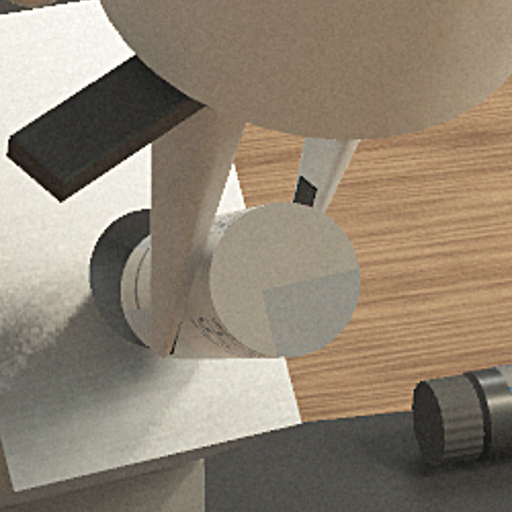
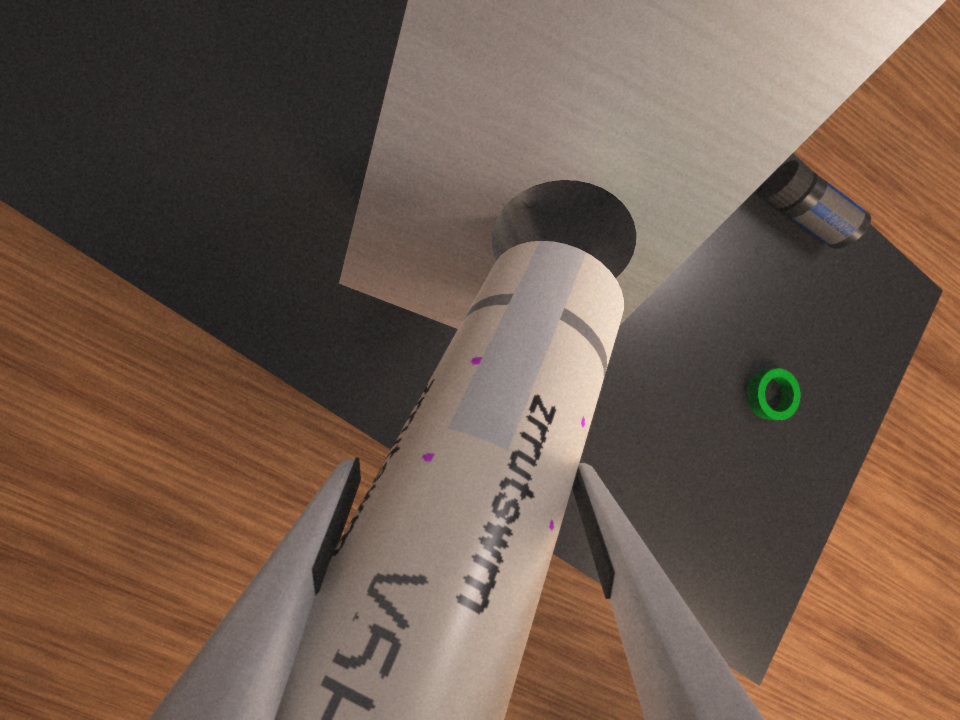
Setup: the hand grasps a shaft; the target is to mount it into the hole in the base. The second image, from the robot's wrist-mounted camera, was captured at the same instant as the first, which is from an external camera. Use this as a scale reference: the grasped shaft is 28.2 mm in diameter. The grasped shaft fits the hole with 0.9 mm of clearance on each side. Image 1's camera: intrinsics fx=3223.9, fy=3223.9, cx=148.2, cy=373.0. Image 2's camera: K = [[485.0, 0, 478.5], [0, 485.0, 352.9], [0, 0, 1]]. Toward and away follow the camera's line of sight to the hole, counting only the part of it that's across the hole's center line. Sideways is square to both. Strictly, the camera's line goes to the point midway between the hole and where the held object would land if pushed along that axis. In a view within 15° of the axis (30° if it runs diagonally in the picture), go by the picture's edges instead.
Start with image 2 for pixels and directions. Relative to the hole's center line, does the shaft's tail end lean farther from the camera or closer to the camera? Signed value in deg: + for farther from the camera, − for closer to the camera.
1
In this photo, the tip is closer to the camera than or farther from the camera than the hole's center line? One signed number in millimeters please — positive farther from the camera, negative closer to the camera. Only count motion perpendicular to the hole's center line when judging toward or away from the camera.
5
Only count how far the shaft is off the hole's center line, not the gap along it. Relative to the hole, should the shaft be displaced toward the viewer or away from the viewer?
Toward the viewer
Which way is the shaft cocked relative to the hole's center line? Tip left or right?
right
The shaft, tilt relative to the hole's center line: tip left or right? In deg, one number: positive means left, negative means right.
-14
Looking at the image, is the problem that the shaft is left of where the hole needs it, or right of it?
It's left of it.
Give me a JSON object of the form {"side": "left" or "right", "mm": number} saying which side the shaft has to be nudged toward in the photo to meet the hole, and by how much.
{"side": "right", "mm": 1}
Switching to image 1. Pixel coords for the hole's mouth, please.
(156, 278)
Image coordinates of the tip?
(187, 291)
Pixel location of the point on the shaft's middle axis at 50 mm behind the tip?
(242, 284)
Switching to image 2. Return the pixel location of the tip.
(554, 297)
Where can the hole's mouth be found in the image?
(562, 244)
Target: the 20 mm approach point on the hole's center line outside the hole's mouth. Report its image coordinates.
(558, 311)
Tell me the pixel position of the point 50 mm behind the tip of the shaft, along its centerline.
(458, 524)
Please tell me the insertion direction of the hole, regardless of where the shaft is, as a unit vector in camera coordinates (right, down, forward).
[0.14, -0.76, 0.63]
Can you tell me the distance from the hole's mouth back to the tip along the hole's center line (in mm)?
11 mm
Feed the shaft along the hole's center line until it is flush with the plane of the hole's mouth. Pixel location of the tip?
(556, 264)
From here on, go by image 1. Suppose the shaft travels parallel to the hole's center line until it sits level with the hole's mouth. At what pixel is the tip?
(168, 300)
